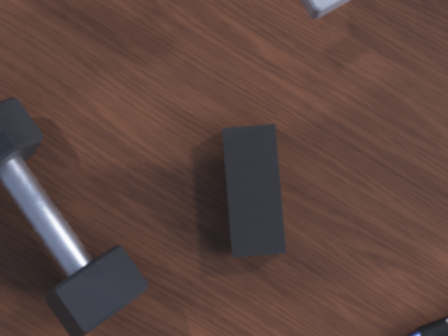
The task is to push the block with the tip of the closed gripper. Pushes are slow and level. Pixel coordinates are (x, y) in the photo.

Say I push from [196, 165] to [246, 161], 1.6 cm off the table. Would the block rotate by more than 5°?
Yes.
